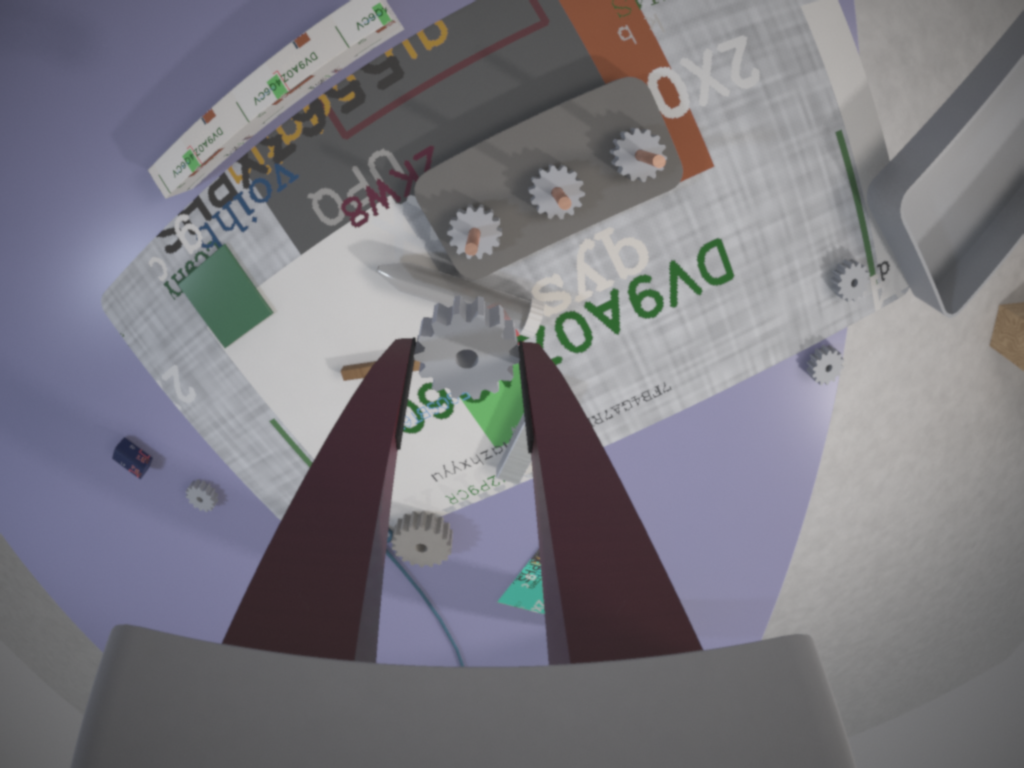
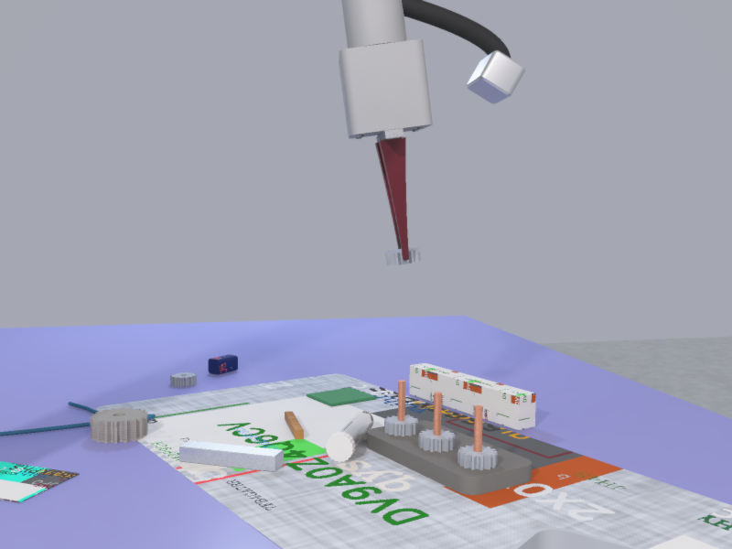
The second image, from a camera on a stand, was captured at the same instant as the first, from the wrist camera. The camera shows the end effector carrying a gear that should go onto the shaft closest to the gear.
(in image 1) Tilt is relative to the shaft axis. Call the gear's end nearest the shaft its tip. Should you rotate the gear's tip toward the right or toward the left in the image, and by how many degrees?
Toward the right, 3.4°
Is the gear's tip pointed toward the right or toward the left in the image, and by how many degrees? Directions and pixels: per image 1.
Toward the left, 3.4°
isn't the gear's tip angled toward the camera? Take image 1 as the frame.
yes
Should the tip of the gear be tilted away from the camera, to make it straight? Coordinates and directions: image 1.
Yes
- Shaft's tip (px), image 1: (471, 249)
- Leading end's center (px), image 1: (467, 339)
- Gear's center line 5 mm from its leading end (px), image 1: (467, 349)
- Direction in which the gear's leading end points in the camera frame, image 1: [-0.05, -0.62, 0.79]
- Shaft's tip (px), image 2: (401, 380)
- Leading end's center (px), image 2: (404, 262)
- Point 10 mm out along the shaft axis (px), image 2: (402, 367)
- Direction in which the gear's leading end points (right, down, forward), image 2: [0.13, 0.98, 0.14]
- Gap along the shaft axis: 90 mm
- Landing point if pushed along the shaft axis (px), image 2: (402, 381)
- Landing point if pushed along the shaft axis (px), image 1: (480, 249)
